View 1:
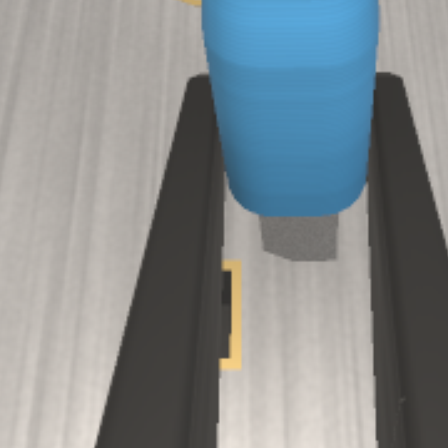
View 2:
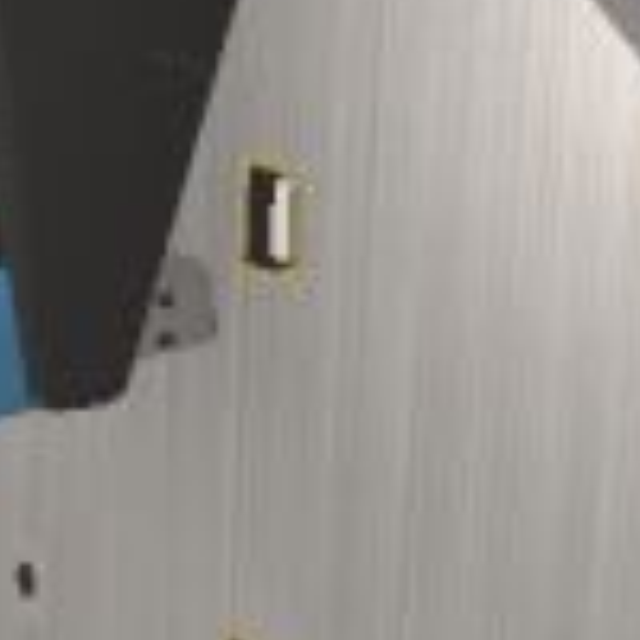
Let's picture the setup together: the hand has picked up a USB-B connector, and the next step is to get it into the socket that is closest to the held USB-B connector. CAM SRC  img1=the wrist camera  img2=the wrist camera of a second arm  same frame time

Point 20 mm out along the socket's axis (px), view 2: [64, 235]
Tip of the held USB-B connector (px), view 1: [299, 225]
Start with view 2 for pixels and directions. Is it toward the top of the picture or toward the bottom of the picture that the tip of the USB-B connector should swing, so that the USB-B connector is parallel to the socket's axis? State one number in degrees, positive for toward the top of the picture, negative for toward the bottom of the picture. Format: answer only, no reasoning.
-6
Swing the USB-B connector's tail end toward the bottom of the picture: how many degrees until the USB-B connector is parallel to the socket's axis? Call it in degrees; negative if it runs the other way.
-6
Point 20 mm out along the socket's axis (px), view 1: [183, 238]
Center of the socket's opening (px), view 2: [272, 221]
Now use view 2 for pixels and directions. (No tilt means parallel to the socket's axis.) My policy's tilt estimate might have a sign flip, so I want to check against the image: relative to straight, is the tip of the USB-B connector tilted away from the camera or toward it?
The tip is tilted away from the camera.
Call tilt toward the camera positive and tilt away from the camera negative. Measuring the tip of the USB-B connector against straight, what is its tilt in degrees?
-4°
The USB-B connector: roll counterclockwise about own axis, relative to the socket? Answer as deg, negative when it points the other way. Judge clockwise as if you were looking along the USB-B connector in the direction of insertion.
-2
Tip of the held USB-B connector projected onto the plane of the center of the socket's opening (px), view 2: [198, 298]
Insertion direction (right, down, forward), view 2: [0.82, -0.12, 0.56]
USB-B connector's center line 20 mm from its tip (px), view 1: [294, 116]
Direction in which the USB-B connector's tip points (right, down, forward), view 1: [0.01, 0.64, 0.77]
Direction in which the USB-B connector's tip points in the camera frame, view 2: [0.76, -0.23, 0.61]
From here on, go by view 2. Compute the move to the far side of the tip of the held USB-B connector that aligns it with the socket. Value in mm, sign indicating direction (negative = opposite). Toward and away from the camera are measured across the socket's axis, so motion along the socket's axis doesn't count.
-12.2
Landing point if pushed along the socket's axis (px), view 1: [298, 227]
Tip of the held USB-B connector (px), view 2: [191, 299]
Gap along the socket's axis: 0.7 mm
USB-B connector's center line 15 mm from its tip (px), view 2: [50, 331]
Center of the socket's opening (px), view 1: [191, 313]
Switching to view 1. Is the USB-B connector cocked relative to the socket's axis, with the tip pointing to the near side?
Yes
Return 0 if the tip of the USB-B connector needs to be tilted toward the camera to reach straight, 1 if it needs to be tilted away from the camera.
1
